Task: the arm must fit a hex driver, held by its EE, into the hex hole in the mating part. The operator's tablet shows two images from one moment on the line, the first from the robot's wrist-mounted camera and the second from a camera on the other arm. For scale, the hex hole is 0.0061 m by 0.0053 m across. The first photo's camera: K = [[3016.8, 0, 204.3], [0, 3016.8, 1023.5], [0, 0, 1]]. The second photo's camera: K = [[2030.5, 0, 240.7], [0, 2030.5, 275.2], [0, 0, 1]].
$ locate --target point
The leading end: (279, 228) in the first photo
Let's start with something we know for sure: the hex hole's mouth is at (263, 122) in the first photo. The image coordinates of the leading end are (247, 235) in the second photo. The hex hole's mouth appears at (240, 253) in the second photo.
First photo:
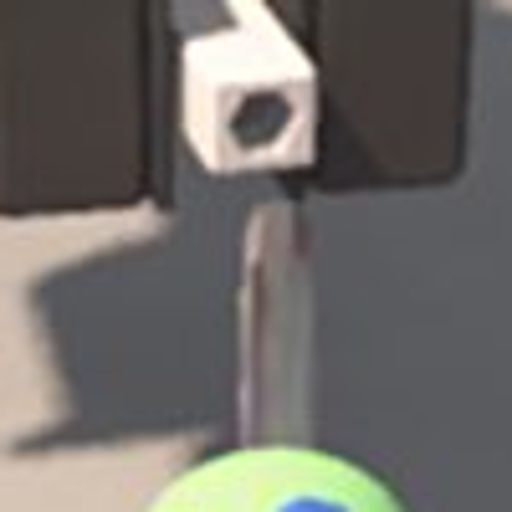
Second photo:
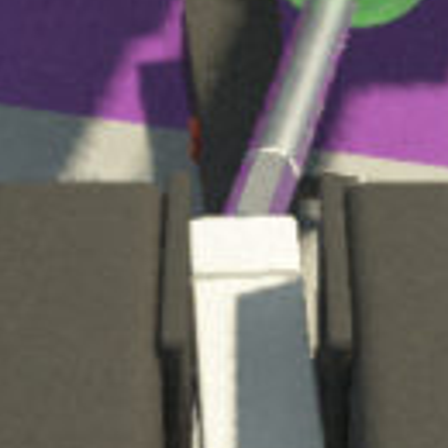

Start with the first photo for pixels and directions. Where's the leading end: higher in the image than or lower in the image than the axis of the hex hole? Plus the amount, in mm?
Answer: 5 mm lower
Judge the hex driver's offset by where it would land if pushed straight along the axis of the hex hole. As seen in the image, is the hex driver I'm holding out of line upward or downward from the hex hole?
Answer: downward
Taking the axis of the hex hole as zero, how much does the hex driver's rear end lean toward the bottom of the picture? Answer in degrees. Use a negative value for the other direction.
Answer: 1
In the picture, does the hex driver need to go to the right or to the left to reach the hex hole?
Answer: It needs to go to the right.
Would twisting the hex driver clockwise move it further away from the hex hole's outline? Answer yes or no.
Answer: No
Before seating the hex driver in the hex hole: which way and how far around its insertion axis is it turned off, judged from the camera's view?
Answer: counterclockwise 7°
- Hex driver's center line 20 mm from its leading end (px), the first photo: (278, 344)
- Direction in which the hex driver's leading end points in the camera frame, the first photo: [0.02, -0.63, 0.78]
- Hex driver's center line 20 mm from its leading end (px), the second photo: (290, 114)
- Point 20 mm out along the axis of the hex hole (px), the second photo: (227, 117)
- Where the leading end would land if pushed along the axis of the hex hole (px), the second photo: (254, 300)
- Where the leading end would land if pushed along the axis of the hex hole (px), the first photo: (249, 184)
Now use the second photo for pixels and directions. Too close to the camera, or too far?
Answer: Too far.
